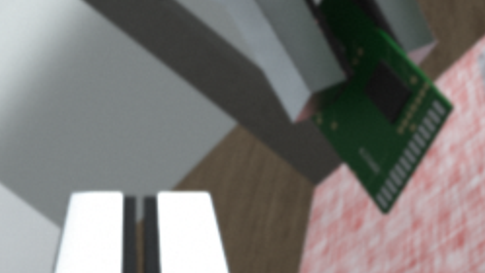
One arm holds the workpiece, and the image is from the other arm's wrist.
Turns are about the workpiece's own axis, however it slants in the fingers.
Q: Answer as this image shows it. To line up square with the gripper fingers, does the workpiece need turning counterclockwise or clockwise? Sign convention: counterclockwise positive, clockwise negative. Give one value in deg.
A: 32
